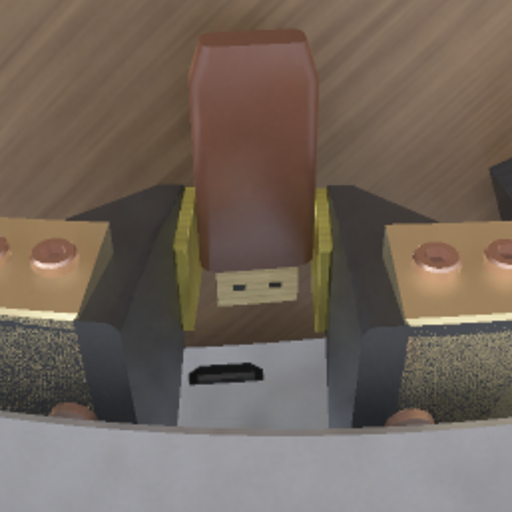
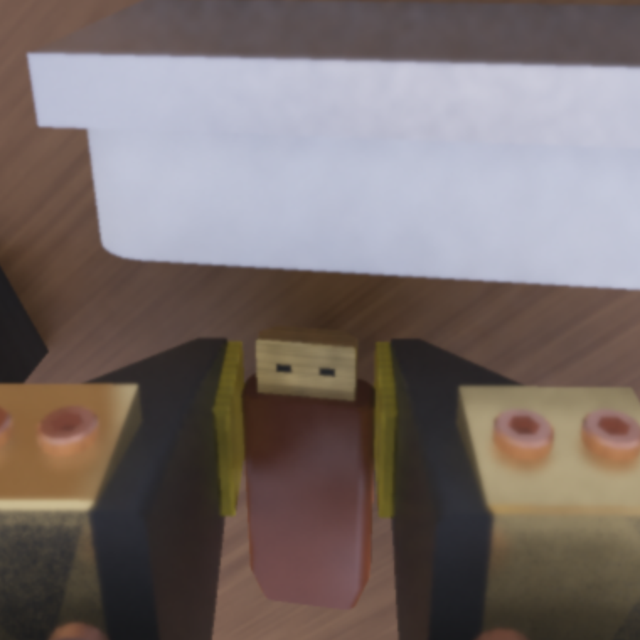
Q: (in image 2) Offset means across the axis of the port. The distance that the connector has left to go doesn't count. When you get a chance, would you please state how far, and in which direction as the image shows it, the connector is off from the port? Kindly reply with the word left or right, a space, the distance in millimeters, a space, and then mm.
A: left 6.2 mm
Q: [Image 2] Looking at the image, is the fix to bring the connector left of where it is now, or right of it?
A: The fix is to bring it right.
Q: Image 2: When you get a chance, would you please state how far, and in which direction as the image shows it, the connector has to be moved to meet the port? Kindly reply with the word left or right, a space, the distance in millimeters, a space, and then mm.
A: right 6.2 mm
